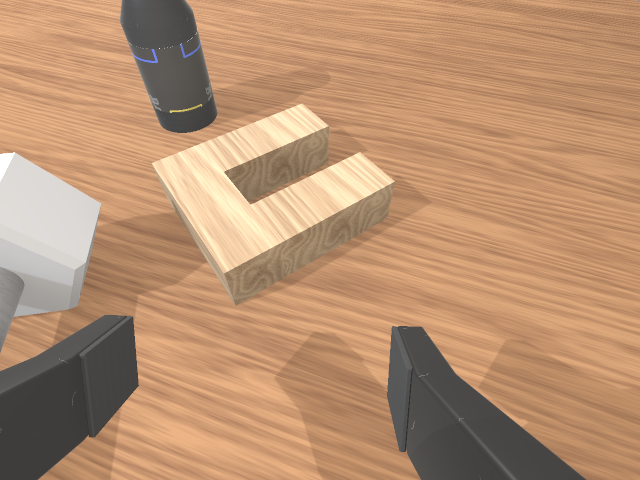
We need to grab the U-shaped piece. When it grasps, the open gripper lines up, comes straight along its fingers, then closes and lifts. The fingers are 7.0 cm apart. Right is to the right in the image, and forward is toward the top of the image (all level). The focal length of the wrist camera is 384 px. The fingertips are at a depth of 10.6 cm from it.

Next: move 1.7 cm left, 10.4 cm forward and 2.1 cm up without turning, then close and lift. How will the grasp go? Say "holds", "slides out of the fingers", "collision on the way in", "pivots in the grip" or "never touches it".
never touches it

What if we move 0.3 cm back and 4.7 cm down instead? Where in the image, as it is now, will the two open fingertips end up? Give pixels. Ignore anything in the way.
(182, 408) and (372, 417)

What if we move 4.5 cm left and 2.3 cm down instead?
(24, 378) and (238, 387)

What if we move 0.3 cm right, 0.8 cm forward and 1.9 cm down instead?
(173, 349) and (386, 358)

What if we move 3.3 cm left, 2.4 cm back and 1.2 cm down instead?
(2, 456) and (265, 469)

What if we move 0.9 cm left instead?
(102, 351) and (354, 361)

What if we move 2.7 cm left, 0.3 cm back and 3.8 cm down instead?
(97, 399) and (296, 408)
